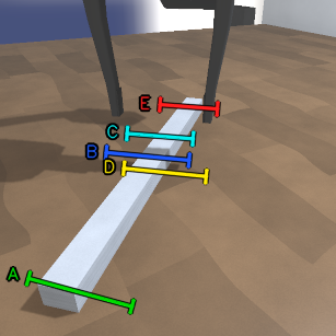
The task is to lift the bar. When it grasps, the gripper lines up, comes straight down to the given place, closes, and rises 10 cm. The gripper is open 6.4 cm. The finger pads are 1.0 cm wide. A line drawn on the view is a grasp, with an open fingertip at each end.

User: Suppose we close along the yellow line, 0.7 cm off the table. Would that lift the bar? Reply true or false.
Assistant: true
